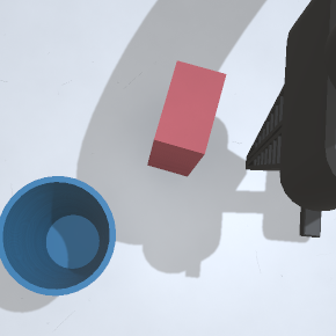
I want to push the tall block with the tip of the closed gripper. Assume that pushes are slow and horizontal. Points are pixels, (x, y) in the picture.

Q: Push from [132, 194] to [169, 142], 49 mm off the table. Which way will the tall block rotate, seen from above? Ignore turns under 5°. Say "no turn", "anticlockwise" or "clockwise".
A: no turn
